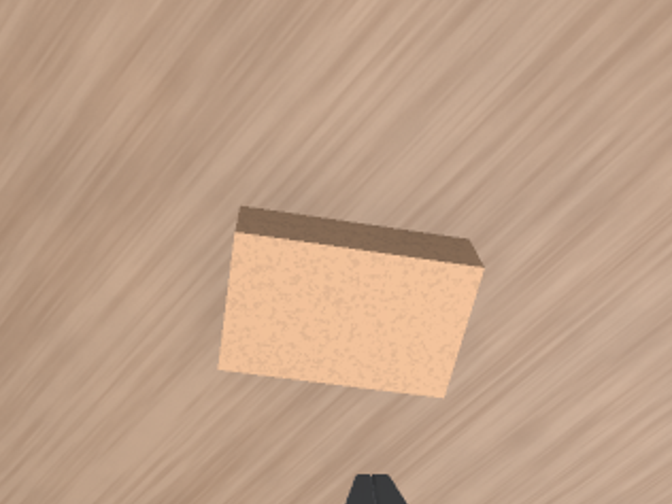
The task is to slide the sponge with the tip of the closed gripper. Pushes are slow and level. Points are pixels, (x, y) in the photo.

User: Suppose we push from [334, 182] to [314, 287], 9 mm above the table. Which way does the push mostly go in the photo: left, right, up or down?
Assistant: down

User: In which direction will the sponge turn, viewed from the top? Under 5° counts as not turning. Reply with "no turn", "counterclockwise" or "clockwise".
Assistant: counterclockwise
